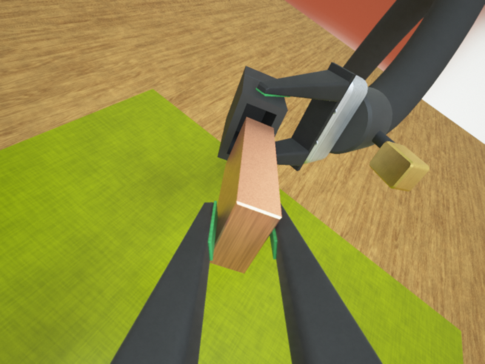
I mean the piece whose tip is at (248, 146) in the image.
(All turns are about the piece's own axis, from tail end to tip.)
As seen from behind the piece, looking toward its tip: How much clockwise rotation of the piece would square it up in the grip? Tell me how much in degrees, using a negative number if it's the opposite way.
-23

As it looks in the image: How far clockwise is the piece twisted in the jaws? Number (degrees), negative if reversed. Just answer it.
+23

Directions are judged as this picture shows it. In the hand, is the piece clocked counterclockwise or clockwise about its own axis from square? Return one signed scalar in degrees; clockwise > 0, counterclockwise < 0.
+23
